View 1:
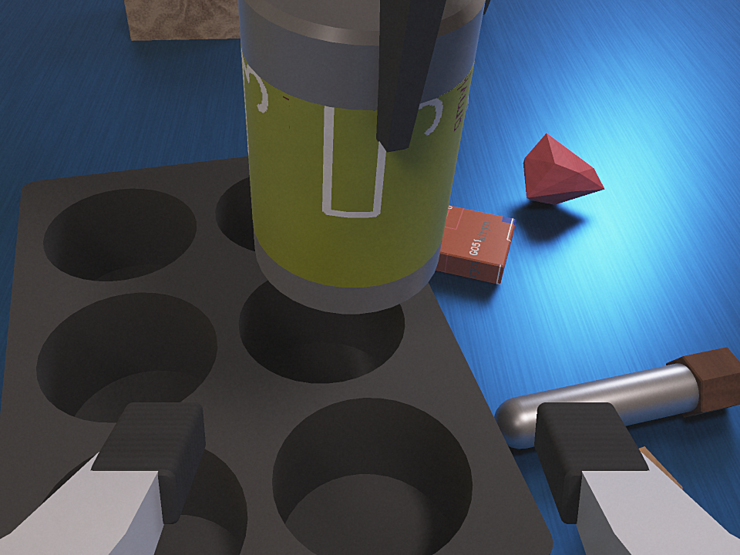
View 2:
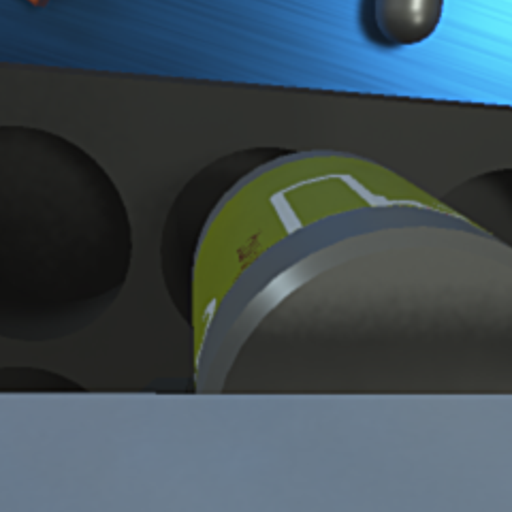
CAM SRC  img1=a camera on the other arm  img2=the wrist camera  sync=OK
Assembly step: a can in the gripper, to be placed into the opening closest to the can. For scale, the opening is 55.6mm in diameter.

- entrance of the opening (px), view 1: [322, 319]
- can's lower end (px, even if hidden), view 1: [347, 248]
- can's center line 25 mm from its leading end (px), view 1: [351, 183]
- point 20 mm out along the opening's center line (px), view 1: [322, 275]
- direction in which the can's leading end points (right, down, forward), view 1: [-0.06, 0.68, 0.73]
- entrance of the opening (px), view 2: [267, 257]
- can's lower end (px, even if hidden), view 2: [317, 276]
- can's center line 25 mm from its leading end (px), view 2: [335, 309]
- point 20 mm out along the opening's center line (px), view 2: [266, 275]
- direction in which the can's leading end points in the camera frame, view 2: [-0.09, -0.36, 0.93]
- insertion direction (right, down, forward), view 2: [0.00, -0.35, 0.94]
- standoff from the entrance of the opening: 3.9 cm
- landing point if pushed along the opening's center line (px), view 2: [311, 240]
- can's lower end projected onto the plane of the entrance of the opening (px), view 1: [345, 340]
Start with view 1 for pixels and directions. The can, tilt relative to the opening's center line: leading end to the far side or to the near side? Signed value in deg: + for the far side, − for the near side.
5
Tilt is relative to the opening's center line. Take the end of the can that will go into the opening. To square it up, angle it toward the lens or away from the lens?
Toward the lens
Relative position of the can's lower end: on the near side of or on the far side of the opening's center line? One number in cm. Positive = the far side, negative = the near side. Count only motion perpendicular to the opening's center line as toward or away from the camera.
-0.9
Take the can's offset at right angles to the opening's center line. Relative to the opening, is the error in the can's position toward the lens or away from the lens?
Toward the lens
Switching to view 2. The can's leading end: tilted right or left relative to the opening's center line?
left
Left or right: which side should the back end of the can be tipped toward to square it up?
Left
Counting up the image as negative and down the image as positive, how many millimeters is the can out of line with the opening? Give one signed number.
-4 mm
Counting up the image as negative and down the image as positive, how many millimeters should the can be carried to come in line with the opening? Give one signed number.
+4 mm
